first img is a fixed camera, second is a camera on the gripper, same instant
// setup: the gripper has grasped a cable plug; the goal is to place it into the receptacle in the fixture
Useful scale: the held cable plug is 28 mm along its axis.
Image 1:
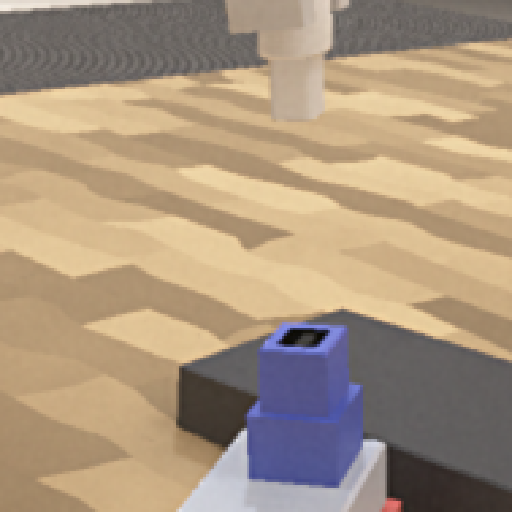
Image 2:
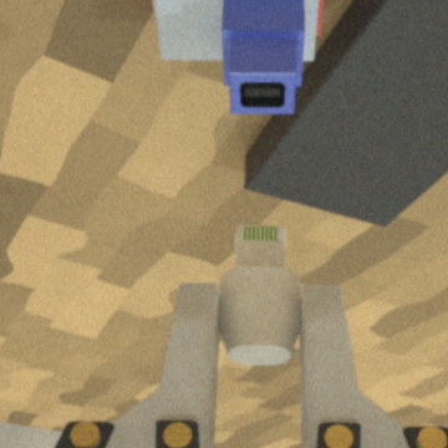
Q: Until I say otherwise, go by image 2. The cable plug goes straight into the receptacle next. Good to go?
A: Yes. It's lined up and straight, so slide it straight in.
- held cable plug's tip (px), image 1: [298, 116]
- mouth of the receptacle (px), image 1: [303, 337]
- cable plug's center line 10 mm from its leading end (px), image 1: [296, 58]
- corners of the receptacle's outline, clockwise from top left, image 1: [290, 326], [332, 329], [317, 348], [274, 345]
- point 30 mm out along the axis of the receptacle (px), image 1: [299, 172]
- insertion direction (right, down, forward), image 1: [0.03, 0.97, 0.24]
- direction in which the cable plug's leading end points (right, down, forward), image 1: [0.03, 0.97, 0.23]
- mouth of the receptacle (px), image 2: [262, 95]
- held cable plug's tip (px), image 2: [260, 235]
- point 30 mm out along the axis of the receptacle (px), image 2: [261, 197]
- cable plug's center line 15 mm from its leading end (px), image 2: [259, 297]
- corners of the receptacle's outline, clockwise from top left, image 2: [239, 81], [285, 82], [284, 107], [240, 107]
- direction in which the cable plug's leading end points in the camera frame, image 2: [0.02, -0.88, 0.47]
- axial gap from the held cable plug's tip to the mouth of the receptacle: 40.0 mm
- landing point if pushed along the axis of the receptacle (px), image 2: [262, 95]
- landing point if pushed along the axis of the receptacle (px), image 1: [304, 337]
